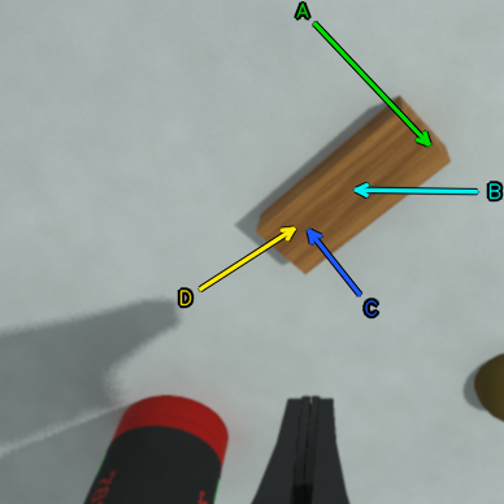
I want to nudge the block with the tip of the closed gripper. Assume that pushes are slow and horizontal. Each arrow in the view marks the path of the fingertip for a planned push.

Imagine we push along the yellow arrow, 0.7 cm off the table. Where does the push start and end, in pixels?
From [200, 288] to [293, 228]

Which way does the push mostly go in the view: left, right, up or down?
right

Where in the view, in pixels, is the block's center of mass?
[350, 189]

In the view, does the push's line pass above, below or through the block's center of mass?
Through it

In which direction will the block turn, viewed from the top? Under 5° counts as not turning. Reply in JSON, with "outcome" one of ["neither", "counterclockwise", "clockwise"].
{"outcome": "neither"}
